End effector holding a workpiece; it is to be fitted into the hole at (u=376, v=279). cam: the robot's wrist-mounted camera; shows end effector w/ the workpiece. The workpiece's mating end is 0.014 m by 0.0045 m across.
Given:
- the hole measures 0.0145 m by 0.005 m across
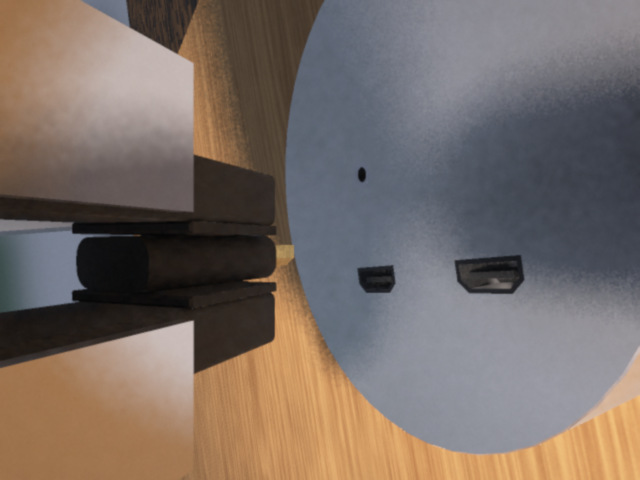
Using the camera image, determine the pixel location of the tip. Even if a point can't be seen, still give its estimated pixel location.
(269, 254)
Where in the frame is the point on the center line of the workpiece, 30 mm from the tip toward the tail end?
(160, 261)
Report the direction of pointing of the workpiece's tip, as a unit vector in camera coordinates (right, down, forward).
[0.51, -0.01, 0.86]
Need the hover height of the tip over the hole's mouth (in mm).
30.6 mm
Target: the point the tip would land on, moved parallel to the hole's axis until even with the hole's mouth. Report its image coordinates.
(378, 241)
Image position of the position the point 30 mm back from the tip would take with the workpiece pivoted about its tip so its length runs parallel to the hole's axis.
(126, 271)
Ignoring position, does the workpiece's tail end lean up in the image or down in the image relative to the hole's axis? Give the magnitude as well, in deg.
up, 1°
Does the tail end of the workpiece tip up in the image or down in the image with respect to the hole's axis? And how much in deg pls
up, 1°
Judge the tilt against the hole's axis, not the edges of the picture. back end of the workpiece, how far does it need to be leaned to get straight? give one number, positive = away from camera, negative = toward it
+29°
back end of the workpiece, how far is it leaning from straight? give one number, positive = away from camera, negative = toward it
-29°
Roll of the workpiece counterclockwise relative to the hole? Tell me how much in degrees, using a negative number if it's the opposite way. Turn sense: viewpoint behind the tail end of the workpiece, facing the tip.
-7
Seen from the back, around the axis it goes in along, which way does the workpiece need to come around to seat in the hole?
Counterclockwise
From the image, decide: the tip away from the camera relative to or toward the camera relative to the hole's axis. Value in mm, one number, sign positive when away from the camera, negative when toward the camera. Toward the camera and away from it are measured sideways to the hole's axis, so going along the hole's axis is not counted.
-3.7
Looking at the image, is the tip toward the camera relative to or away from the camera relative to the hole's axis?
toward
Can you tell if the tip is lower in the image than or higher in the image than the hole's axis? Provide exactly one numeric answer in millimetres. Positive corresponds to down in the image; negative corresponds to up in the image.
-9.8
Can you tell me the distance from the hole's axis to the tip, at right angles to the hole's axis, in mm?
10.4 mm
